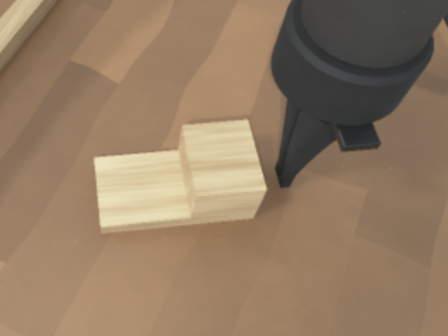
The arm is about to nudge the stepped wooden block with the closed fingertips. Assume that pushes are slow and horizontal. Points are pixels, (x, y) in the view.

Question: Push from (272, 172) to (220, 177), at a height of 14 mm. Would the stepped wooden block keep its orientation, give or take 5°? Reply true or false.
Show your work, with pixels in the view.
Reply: In the view, it goes mostly left.
The center of mass is at (198, 177).
The push's line passes through the center of mass.
Pushing left, through the center of mass, slides it with almost no turn.
Answer: true
